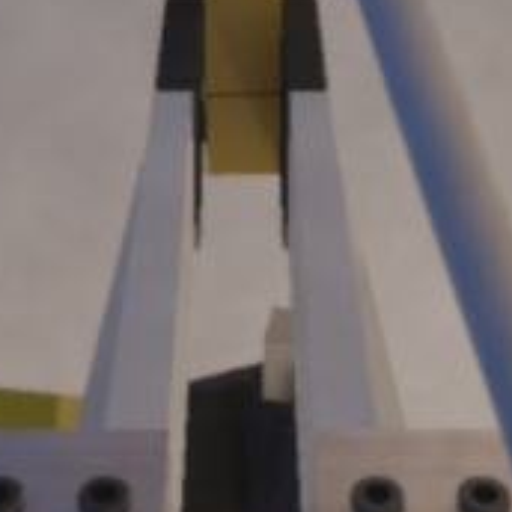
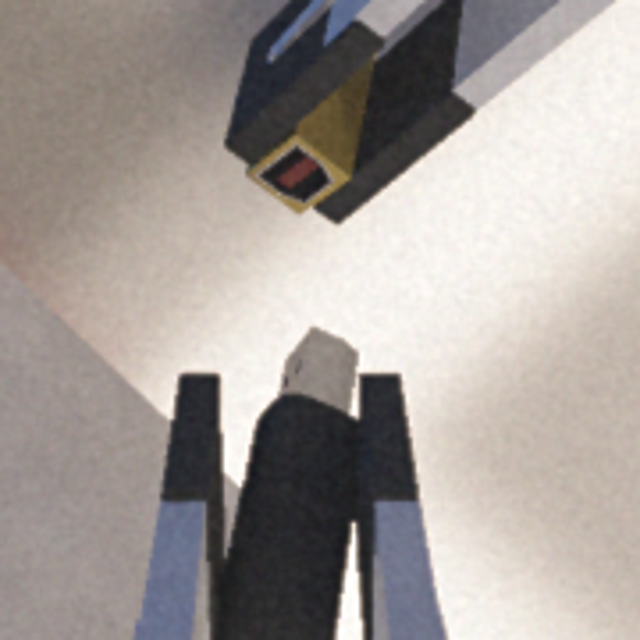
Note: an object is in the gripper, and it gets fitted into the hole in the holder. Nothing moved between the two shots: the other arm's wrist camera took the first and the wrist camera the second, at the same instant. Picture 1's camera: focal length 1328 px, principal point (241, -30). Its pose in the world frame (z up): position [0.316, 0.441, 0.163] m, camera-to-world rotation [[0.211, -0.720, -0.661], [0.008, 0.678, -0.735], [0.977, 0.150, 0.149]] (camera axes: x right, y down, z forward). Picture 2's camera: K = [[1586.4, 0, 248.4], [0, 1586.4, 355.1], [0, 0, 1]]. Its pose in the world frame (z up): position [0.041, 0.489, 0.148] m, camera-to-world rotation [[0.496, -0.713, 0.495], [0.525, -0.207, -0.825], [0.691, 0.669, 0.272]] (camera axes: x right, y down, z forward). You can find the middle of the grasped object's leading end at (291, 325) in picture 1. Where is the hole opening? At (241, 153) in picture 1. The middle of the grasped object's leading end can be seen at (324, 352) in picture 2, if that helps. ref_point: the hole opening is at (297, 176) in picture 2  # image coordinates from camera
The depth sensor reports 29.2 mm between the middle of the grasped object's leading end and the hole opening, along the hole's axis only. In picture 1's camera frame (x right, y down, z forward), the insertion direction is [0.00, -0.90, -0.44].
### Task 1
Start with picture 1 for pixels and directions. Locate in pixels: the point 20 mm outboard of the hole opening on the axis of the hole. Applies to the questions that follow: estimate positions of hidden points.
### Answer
(240, 263)

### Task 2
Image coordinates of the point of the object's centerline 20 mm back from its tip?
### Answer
(290, 423)

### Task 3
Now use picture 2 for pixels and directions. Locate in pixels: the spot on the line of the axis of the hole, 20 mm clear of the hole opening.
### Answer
(273, 280)

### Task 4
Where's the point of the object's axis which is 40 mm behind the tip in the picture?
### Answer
(275, 625)

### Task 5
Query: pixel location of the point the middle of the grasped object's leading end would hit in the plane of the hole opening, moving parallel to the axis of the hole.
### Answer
(355, 194)

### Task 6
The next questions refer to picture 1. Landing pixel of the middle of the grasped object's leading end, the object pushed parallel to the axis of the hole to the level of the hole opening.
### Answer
(295, 166)

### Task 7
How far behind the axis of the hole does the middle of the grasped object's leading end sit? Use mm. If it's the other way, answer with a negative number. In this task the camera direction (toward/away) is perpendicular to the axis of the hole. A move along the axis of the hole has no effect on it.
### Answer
-3.0

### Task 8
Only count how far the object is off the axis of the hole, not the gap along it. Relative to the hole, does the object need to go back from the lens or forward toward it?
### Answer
Back from the lens, 3.0 mm.

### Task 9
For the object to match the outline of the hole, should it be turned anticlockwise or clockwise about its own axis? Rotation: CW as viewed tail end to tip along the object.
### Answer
Clockwise

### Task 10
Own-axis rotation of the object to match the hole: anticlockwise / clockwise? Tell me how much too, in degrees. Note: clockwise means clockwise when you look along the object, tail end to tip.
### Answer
Clockwise, 15.2°

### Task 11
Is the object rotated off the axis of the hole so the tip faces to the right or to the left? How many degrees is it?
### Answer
Left, 0.7°

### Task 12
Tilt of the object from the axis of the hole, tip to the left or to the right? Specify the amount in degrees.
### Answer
Left, 0.7°
